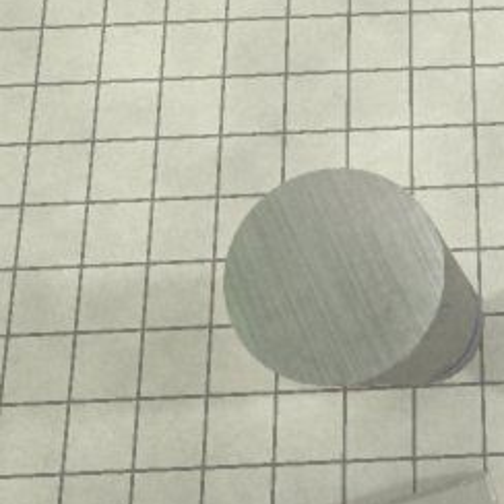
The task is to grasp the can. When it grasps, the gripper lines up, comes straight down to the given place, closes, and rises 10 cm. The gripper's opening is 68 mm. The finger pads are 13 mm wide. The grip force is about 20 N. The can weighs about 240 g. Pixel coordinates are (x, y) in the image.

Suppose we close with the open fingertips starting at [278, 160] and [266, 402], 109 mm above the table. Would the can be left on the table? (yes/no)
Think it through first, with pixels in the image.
Way in: clear.
The fingers overlap it by 25 mm from their tips.
They meet a corner or a slope.
That's too steep for friction to hold.
Answer: yes
